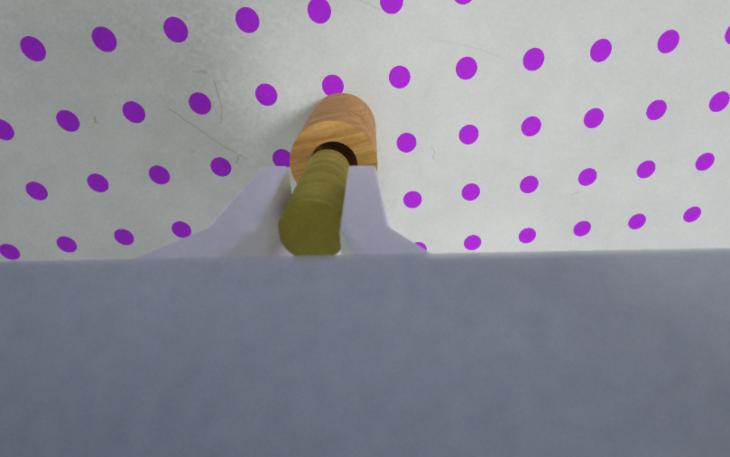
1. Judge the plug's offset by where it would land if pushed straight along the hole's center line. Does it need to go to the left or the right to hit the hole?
right
